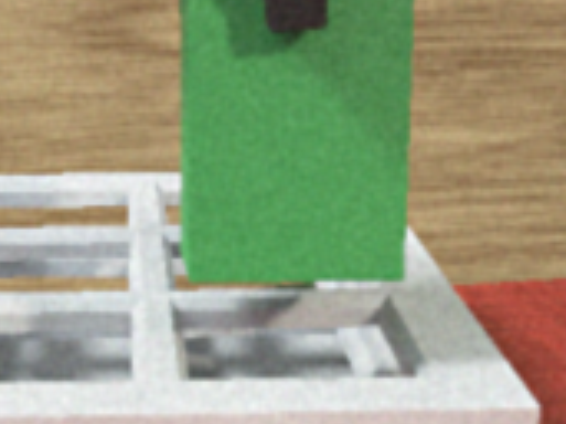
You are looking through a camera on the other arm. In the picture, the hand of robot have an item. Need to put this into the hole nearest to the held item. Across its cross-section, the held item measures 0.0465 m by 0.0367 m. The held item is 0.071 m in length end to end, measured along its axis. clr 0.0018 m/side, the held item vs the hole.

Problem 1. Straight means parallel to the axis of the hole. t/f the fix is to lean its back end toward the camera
true
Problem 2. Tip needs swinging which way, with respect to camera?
Away from the camera.
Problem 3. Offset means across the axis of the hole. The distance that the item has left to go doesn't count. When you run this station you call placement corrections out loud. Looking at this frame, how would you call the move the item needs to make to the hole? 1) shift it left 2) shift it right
2
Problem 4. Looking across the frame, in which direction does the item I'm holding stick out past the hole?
To the left.
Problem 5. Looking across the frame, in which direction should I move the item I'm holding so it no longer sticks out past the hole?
To the right.
